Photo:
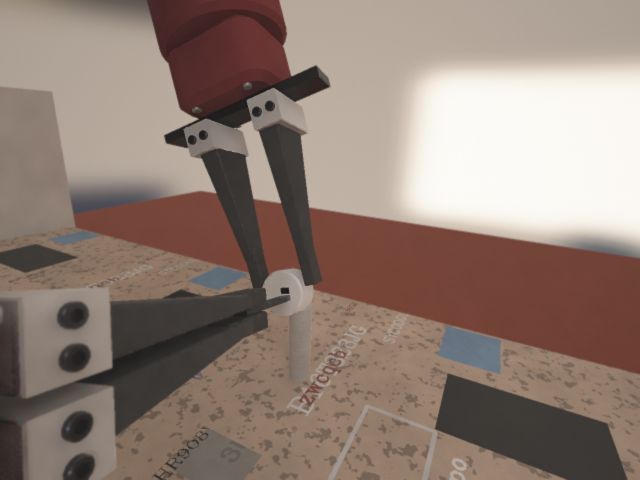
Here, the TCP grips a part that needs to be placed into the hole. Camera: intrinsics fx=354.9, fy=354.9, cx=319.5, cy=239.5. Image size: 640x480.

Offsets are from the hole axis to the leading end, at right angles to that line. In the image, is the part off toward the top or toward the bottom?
Bottom

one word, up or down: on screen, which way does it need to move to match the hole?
up

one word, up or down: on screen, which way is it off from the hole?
down

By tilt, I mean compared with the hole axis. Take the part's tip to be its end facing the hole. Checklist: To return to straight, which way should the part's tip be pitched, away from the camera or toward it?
The tip should be pitched 2° toward the camera.

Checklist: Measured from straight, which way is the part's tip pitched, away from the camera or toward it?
The tip is pitched 2° away from the camera.

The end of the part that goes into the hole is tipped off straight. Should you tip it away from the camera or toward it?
toward
